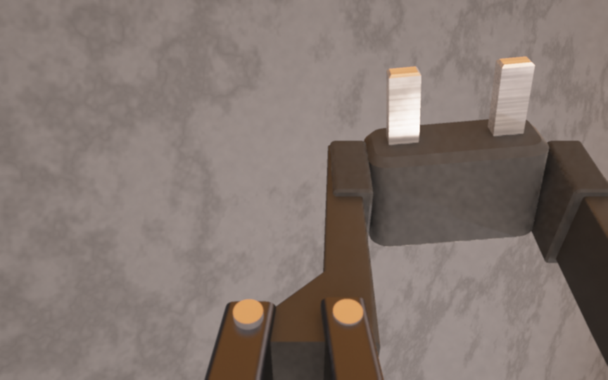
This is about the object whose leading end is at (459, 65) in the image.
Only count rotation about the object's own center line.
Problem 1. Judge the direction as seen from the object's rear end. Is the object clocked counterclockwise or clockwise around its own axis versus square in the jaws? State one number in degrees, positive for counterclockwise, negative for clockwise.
-1
